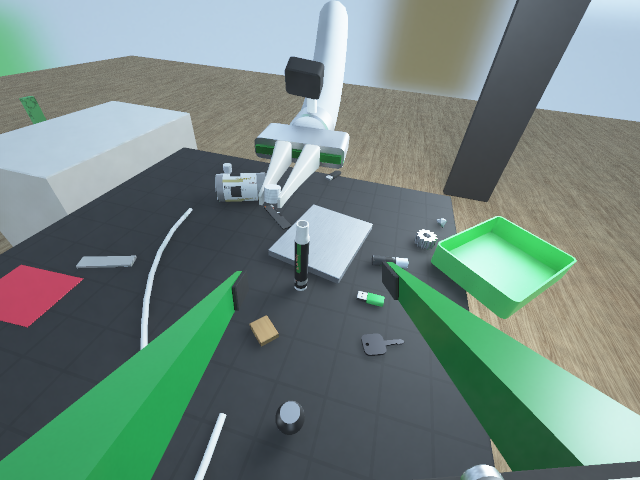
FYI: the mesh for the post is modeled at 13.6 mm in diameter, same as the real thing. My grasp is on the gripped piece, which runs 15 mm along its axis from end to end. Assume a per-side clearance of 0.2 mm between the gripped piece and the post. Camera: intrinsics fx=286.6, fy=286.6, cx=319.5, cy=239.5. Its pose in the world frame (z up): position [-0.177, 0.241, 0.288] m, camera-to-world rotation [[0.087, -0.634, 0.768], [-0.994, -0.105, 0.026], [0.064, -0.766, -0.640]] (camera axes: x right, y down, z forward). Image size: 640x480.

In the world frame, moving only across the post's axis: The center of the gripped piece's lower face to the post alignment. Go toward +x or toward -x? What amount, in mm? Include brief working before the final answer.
Move to the right ≈ 32.0 mm, along [0.18, -0.98, 0.00]
Move away from the viewer ≈ -11.4 mm, along [0.98, 0.18, 0.00]
x: 32.0 × 0.18 + -11.4 × 0.98 = -5.4 mm
So: -x, 5.4 mm
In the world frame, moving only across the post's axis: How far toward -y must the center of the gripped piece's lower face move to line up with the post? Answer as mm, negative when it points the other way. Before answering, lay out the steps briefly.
Move to the right ≈ 32.0 mm, along [0.18, -0.98, 0.00]
Move away from the viewer ≈ -11.4 mm, along [0.98, 0.18, 0.00]
y: 32.0 × -0.98 + -11.4 × 0.18 = -33.4 mm
So: 33.4
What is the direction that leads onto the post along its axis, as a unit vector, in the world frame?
[0.00, 0.00, -1.00]
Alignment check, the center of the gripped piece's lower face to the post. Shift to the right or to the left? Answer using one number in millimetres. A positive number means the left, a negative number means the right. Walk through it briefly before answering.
Lower end at [272, 200], post at [302, 223]
Gap along the axis ≈ 21.8 mm
Pushed straight on, it lands at [273, 217]
Its miss has a component of 29.4 px to the left
Scale that way ≈ 0.92 px/mm
Offset = 29.4 / 0.92 = 32.0 mm
So: -32.0
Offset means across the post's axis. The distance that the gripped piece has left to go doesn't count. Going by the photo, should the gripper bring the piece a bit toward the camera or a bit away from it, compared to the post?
A bit toward the camera, 11.4 mm.
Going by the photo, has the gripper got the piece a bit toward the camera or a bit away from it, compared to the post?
A bit away from the camera, 11.4 mm.
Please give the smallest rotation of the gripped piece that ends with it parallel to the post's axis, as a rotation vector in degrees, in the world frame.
[-1, -11, 0]
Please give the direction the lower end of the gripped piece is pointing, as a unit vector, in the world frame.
[-0.18, 0.02, -0.98]
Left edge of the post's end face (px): [296, 223]
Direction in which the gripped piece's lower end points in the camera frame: [-0.10, 0.87, 0.49]
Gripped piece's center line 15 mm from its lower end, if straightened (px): [271, 188]
